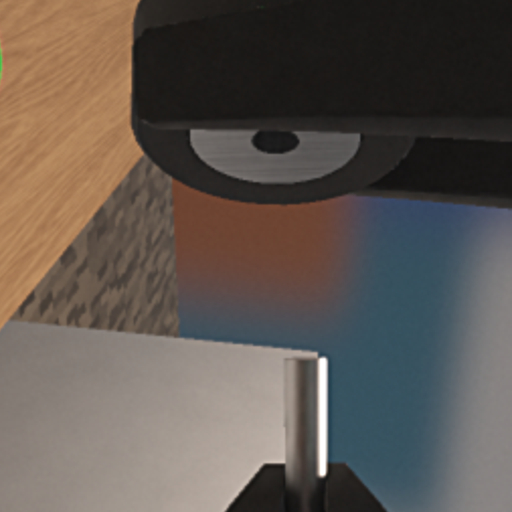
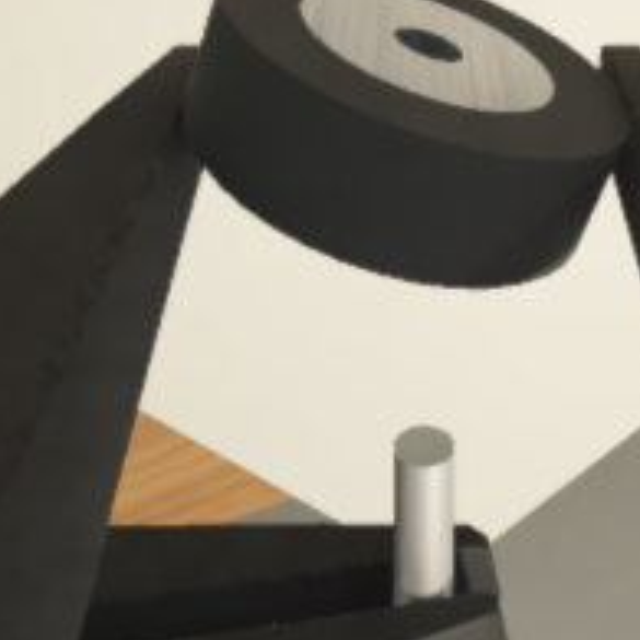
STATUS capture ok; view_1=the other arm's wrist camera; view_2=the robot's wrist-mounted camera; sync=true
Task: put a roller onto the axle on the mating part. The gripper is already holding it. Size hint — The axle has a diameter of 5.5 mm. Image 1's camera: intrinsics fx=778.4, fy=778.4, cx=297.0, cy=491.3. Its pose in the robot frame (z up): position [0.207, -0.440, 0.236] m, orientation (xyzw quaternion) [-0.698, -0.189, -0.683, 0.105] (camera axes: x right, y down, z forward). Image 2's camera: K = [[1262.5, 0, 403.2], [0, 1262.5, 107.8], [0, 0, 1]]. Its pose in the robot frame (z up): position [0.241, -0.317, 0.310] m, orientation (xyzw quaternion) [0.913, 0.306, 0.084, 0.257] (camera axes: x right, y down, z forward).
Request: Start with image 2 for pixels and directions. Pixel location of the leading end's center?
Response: (381, 170)

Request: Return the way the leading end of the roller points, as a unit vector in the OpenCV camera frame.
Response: [-0.32, 0.86, 0.39]

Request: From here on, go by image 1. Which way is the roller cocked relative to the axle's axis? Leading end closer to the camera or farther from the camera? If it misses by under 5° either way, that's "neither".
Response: closer

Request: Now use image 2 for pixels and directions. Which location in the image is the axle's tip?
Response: (424, 445)

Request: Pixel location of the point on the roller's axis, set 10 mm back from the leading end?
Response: (421, 62)

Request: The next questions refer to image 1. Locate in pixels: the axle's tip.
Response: (305, 358)

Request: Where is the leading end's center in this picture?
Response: (275, 141)

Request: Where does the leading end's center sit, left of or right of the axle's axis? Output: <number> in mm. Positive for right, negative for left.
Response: -3.6

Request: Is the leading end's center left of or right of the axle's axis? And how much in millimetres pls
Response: 3.6 mm left

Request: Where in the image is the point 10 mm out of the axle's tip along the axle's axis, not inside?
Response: (305, 279)

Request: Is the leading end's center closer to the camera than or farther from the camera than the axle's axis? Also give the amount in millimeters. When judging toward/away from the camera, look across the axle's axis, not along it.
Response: 3.3 mm closer

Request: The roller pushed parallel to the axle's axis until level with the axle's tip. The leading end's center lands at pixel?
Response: (277, 360)

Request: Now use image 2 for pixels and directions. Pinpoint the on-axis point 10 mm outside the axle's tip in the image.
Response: (424, 352)

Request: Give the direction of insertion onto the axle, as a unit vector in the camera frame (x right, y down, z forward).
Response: [0.00, 0.90, 0.43]

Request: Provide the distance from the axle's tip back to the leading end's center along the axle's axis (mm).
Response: 25.8

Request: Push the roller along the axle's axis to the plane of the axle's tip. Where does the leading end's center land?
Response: (384, 420)

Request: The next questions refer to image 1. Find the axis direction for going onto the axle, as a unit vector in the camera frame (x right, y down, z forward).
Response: [0.00, 0.97, 0.22]

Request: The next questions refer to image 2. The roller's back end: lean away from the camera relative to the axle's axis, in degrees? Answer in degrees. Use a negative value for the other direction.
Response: 1
